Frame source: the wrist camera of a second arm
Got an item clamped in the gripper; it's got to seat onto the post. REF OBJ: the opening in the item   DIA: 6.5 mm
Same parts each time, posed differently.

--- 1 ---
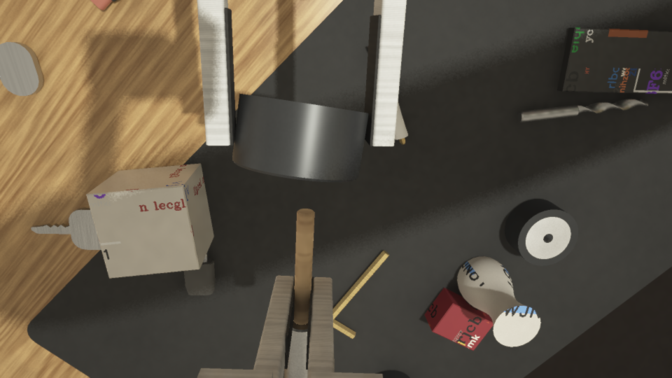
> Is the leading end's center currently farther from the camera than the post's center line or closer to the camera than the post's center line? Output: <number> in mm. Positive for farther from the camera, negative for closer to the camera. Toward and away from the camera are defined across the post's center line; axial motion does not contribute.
-2

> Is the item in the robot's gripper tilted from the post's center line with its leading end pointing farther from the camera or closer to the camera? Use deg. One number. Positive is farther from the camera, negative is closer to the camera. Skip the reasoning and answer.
-8

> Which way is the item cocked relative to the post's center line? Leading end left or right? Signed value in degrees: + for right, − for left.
-6

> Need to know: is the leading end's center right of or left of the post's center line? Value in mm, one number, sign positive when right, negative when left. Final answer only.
-4
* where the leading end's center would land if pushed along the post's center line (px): [294, 212]
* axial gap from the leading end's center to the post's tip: 15 mm

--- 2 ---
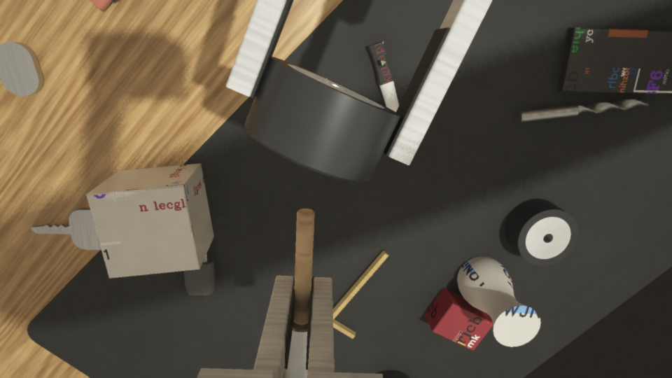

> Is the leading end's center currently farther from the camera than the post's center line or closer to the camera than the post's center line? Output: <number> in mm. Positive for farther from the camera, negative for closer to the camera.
-9

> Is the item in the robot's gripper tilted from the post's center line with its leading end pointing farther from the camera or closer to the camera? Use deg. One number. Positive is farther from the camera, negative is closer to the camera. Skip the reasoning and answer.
-1

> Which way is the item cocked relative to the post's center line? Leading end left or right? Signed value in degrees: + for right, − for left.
-21
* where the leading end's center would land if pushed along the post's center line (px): [305, 222]
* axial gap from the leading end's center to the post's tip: 22 mm
